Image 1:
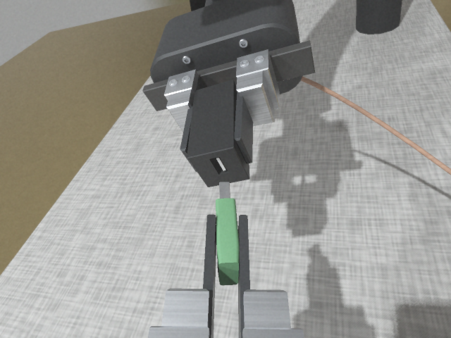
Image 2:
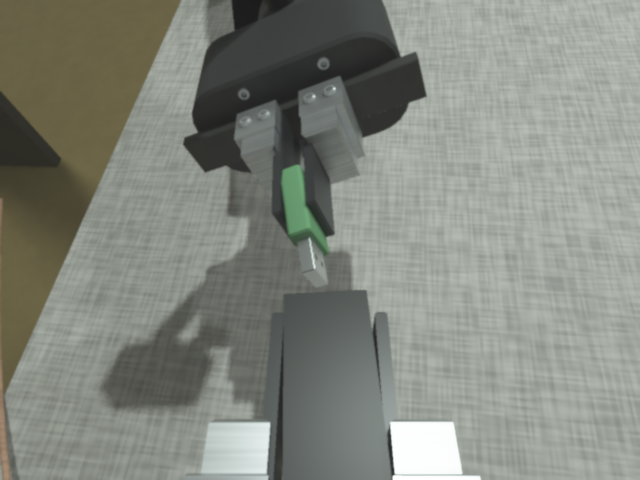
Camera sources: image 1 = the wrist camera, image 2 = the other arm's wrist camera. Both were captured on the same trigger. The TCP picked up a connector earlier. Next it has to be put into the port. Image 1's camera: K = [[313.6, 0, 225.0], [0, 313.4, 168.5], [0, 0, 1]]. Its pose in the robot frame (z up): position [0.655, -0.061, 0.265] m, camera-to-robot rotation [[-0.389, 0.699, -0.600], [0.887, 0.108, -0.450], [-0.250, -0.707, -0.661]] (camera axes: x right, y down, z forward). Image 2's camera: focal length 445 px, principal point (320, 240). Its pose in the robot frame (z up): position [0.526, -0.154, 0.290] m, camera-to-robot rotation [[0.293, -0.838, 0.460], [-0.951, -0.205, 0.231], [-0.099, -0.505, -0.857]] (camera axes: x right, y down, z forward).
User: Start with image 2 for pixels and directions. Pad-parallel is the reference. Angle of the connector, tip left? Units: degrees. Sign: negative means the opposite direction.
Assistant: -3

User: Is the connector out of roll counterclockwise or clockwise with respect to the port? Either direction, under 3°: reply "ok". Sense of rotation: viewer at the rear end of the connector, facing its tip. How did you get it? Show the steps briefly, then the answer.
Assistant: Across its tip, its midline runs from (308, 281) to (322, 276)
Matched to the port, that would run from (308, 279) to (322, 277)
So it's rolled about 20° clockwise
=> Clockwise

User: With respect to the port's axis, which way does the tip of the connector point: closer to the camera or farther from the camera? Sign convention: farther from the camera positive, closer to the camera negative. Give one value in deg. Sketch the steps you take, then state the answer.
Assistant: Tip at (315, 278)
30 mm back along its center line: (302, 202)
If it were straight, that would be at (311, 208)
The difference has a component of 7.0 px closer to the camera
At about 1.98 px/mm, that's 7.0 / 1.98 = 3.5 mm
Its rear end leans asin(3.5 / 30) = 7° that way, so its tip points farther from the camera
=> +7

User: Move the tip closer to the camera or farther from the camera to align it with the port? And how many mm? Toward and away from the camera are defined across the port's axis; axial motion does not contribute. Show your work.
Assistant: Image 2: tip at (315, 278), port at (322, 310)
Image 1: tip at (224, 191), port at (219, 166)
Let g be the gap along the axis, d the offset away from image 2's camera, and s the offset to the right in image 2
s ≈ -1.8 mm
In image 2 it looks 9.7 mm out along the axis: 0.86 g - 0.5 d = 9.7
In image 1 it looks 11.0 mm out along the axis: 0.78 g + 0.58 d + 0.23 s = 11.0
Solving: g = 12.8 mm, d = 2.5 mm
=> Closer, 2.5 mm

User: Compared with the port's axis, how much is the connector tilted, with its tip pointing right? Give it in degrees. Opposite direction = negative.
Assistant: +6
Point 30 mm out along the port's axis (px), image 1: (217, 223)
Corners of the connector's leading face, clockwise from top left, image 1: (219, 181), (229, 181), (229, 199), (219, 200)
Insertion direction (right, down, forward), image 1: [0.01, -0.79, 0.62]
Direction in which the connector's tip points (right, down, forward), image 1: [-0.04, -0.69, 0.72]
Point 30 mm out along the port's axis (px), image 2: (318, 230)
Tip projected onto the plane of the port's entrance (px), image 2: (317, 314)
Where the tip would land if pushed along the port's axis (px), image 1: (224, 168)

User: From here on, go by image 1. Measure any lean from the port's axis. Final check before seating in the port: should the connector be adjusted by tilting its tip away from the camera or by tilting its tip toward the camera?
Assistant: It should be adjusted by tilting its tip 8° toward the camera.

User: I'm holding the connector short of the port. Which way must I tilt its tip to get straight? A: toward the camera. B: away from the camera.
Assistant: A
